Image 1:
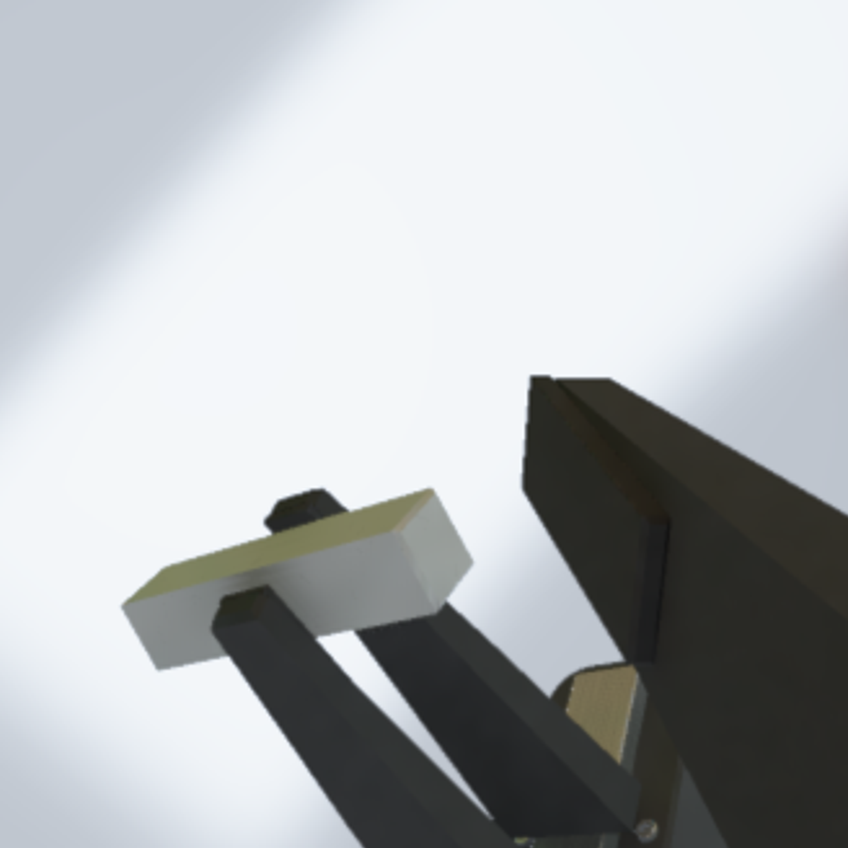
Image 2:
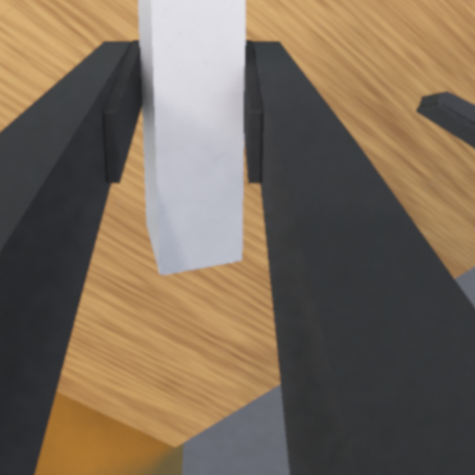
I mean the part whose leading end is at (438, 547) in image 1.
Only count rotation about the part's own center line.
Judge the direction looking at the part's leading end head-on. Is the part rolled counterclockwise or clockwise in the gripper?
clockwise
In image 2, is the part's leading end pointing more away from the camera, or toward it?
away
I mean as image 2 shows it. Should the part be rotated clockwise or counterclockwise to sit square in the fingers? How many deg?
clockwise, 15°
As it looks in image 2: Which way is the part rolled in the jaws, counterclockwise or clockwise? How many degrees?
counterclockwise, 15°
